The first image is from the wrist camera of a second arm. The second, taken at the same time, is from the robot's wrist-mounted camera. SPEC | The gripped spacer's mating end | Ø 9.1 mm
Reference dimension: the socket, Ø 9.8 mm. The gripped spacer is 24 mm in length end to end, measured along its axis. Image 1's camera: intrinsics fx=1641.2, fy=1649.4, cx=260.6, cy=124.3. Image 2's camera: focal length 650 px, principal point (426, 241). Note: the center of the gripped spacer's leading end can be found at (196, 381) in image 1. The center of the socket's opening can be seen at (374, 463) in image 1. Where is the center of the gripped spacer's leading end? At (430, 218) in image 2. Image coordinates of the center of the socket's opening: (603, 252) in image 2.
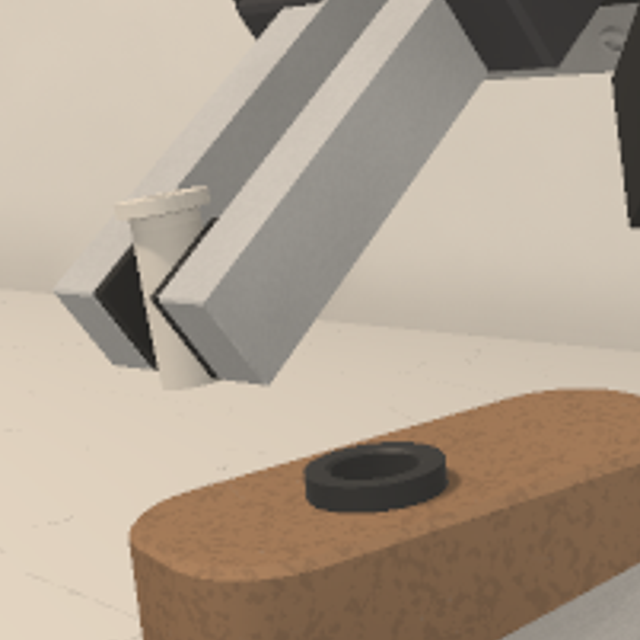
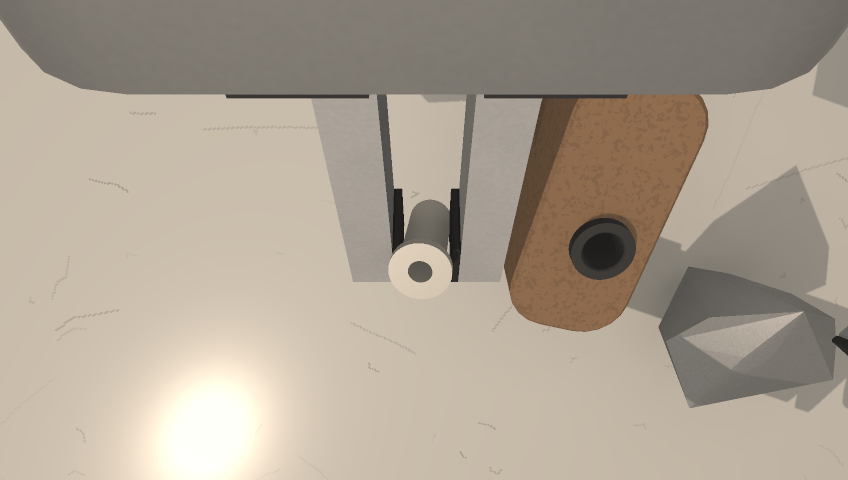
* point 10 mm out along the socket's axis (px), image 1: (362, 370)
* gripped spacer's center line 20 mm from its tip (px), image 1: (166, 227)
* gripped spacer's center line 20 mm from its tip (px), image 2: (422, 261)
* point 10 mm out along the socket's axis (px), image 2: (614, 273)
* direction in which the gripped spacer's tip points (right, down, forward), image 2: [0.09, -0.45, 0.89]
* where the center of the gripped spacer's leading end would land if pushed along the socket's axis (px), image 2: (430, 213)
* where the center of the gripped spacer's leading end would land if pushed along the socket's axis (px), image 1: (199, 399)

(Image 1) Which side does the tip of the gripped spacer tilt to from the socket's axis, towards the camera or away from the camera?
towards

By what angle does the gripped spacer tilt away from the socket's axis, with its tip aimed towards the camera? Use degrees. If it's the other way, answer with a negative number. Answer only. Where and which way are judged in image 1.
4

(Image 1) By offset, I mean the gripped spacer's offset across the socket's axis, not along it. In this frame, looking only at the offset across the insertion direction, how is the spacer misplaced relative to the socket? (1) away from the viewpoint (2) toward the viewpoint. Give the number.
1

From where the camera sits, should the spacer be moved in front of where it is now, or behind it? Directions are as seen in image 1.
in front

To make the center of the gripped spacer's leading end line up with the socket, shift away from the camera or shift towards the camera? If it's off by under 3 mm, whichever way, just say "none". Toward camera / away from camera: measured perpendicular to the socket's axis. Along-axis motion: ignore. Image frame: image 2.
away

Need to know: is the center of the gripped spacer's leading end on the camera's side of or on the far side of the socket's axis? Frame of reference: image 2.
camera's side
